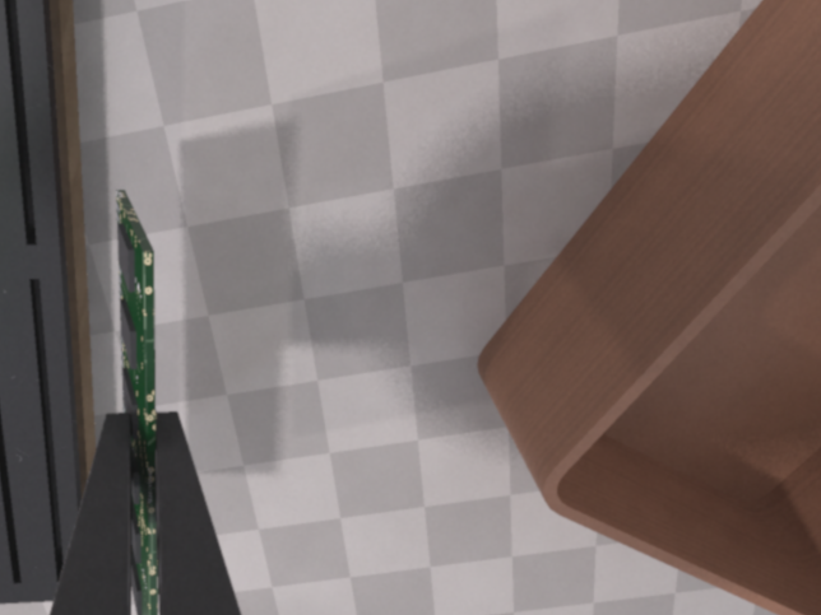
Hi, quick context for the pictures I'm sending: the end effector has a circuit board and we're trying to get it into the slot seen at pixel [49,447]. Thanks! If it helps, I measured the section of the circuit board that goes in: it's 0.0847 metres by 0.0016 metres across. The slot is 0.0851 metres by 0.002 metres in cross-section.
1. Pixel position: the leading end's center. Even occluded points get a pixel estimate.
[126, 392]
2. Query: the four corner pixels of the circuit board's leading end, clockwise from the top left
[116, 200], [125, 200], [134, 545], [127, 546]
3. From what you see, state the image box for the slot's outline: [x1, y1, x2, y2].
[30, 285, 64, 577]
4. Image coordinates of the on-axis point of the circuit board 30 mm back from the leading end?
[148, 479]
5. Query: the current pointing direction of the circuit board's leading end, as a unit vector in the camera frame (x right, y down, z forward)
[-0.23, -0.42, 0.88]
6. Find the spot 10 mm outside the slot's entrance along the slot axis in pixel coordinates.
[44, 476]
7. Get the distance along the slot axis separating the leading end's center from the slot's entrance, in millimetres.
11 mm
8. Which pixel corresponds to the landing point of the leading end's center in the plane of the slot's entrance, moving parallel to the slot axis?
[126, 364]
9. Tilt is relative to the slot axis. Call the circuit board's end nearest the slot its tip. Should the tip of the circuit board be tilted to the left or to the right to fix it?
The tip should be tilted to the right.
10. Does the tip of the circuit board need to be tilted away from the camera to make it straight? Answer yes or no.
no
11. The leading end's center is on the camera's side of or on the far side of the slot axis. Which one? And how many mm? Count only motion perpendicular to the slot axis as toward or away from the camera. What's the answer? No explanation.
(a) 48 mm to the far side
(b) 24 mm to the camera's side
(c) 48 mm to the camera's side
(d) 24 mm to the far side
b
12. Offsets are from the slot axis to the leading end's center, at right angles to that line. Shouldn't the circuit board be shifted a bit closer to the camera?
No
